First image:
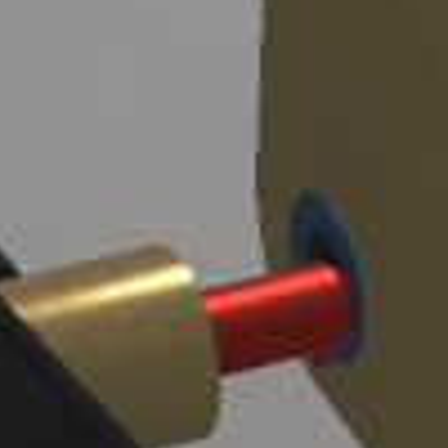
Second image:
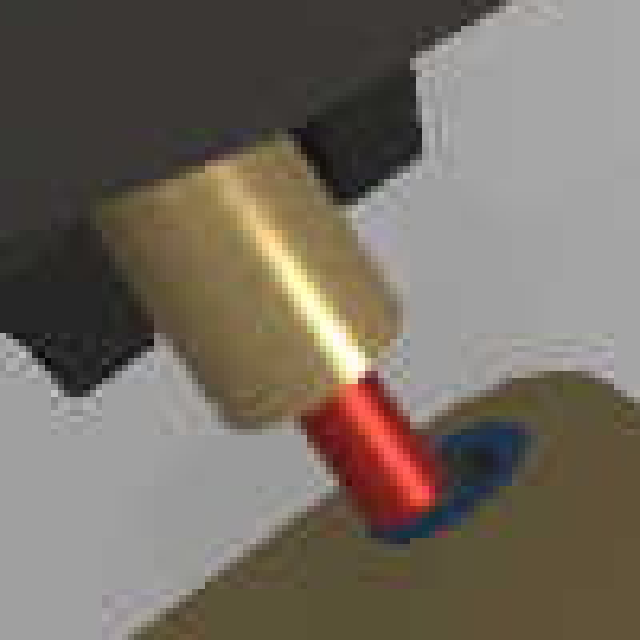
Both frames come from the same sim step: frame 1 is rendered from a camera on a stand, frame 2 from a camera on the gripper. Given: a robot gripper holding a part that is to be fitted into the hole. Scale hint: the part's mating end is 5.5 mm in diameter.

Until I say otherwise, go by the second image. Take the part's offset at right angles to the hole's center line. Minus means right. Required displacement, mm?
-2.6 mm
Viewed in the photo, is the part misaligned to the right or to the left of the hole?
Left
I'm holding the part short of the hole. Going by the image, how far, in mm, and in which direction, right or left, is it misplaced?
2.6 mm, left
